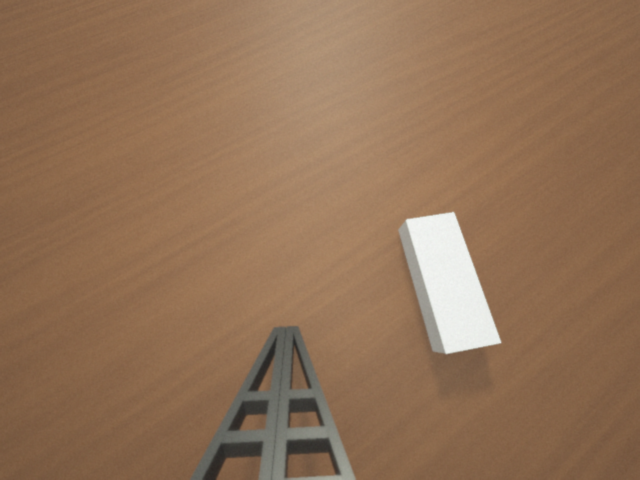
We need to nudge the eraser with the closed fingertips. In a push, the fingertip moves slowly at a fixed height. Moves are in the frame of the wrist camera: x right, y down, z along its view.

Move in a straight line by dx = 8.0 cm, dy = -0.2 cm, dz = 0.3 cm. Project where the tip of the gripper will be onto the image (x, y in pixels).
(499, 324)

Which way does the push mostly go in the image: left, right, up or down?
right

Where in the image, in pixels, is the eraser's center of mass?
(443, 279)

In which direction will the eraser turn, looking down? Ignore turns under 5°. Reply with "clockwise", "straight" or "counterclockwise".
counterclockwise

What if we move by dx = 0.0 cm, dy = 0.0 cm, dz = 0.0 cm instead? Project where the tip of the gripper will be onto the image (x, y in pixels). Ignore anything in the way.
(286, 332)
